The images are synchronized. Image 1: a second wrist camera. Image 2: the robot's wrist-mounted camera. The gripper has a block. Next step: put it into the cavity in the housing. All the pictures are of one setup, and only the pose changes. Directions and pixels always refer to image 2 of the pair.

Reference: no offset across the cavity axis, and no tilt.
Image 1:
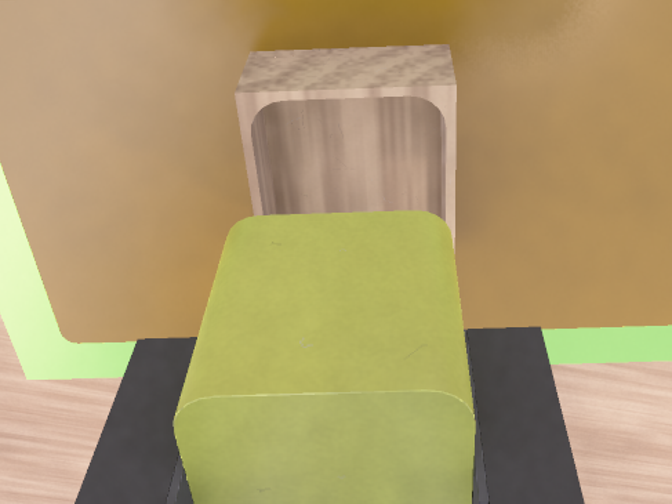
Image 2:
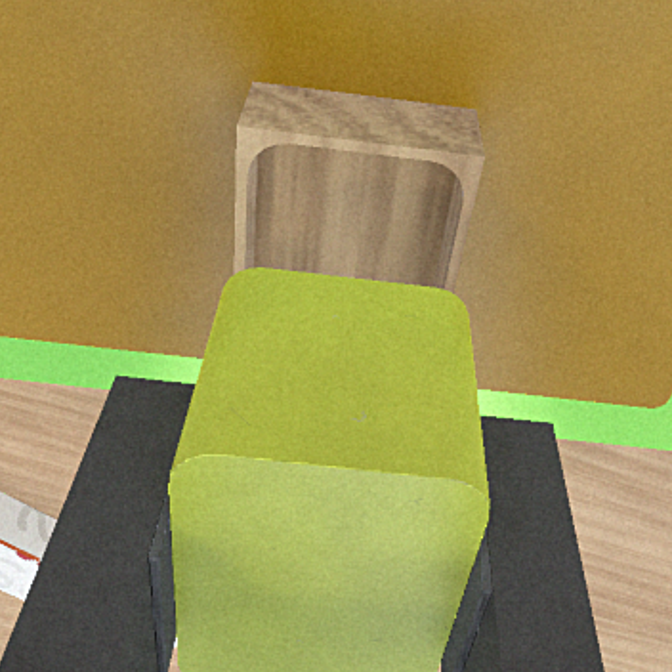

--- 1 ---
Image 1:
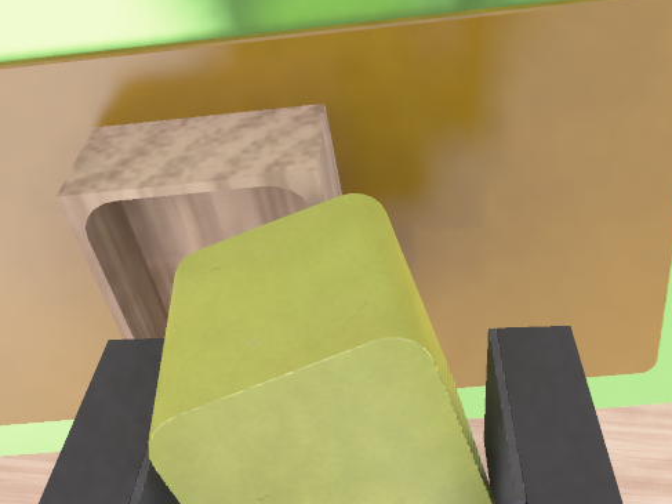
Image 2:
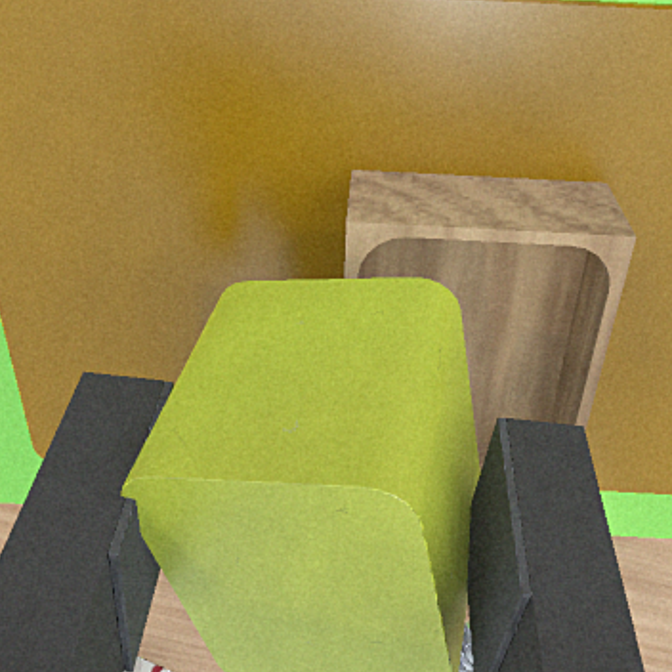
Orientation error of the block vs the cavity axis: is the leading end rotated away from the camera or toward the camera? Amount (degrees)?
toward, 8°
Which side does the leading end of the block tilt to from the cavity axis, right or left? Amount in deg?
right, 10°

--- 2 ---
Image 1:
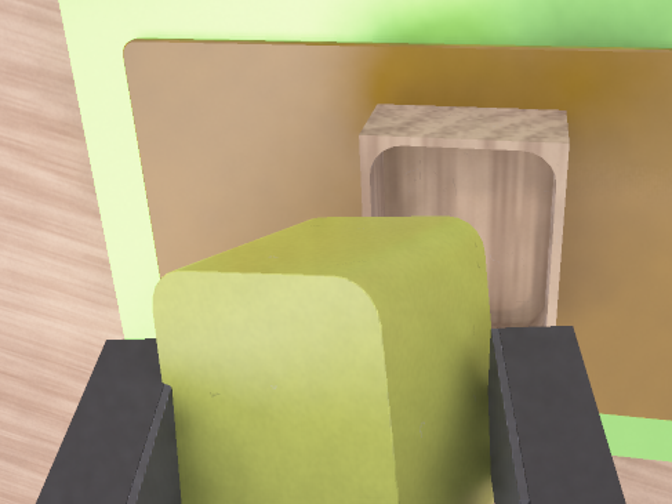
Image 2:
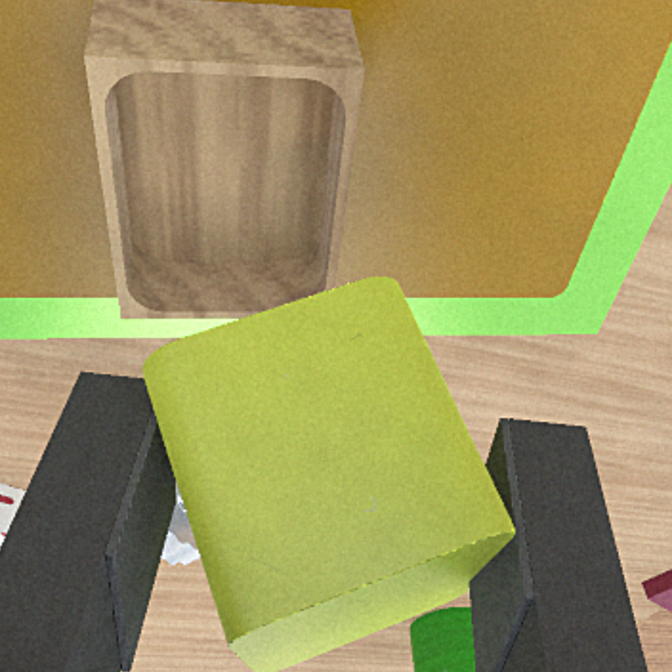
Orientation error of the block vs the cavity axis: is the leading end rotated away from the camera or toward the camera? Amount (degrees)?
toward, 15°
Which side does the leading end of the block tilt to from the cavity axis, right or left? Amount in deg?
left, 15°
